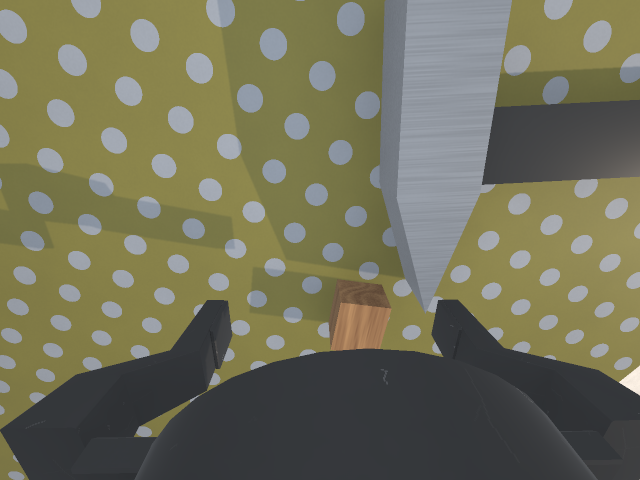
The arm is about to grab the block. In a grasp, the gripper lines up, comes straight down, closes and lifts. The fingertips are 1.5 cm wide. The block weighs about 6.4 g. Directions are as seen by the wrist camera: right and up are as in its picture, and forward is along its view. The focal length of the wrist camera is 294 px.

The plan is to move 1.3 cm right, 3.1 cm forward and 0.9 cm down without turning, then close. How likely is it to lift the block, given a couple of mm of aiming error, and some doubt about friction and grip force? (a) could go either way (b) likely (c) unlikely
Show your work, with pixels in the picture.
Open fingertips: (282, 321) and (437, 320)
Their height above the table: 1.6 cm
Way in: clear.
The fingers overlap it by 0.3 cm from their tips.
Width at the pads: 2.3 cm
Once gripped, the pads press on it head-on.
Weight: about 6.4 g
Center of mass: (357, 316), 0.3 cm horizontally from the middle of where it's gripped
The pads can hold that.
Answer: b

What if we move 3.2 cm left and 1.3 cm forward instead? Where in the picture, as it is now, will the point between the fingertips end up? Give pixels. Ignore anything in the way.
(247, 309)

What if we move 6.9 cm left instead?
(129, 317)
